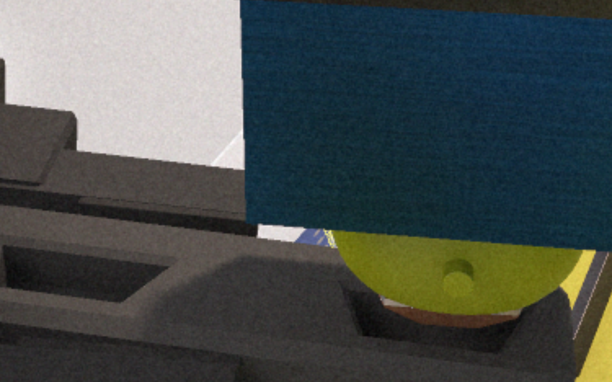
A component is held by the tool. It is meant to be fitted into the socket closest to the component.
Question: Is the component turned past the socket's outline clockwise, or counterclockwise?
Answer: counterclockwise
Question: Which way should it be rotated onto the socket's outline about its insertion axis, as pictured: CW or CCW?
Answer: CW
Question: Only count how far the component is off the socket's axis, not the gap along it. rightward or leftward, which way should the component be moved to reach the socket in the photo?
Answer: leftward
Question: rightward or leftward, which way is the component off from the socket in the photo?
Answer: rightward
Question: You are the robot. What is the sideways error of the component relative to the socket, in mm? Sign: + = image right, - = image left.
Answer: +2 mm
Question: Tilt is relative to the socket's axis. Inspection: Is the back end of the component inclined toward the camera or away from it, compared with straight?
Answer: The back end is inclined 2° toward the camera.
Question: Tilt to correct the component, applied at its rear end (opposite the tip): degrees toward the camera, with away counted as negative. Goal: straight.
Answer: -2°
